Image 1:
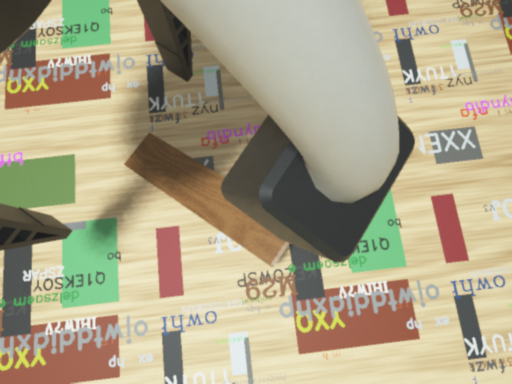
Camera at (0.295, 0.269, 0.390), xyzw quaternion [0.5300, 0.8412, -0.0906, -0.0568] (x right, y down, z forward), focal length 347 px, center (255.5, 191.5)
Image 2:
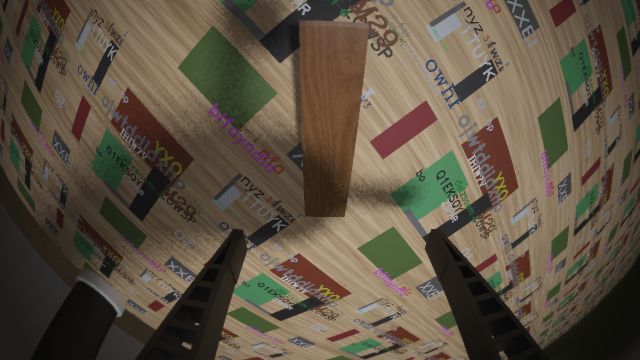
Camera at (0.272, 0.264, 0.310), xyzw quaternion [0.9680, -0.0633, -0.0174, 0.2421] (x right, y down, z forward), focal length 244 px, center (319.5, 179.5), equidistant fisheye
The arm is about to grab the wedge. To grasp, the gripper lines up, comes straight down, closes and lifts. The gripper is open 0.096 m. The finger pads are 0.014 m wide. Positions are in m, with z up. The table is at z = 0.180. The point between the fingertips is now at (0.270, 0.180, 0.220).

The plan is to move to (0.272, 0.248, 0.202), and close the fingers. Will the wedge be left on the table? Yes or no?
No

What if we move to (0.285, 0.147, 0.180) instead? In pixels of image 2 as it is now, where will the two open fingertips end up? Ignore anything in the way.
(292, 235) and (422, 233)

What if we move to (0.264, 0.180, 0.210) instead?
(240, 228) and (412, 229)
